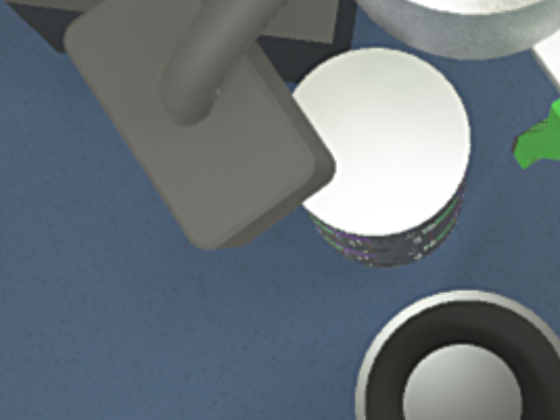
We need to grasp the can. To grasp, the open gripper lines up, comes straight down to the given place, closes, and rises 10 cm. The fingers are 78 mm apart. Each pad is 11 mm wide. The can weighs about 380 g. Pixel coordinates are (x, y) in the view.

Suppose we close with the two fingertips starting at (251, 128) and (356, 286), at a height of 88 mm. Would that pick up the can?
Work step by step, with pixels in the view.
Way in: clear.
The fingers overlap it by 22 mm from their tips.
They meet a corner or a slope.
That's too steep for friction to hold.
Answer: No
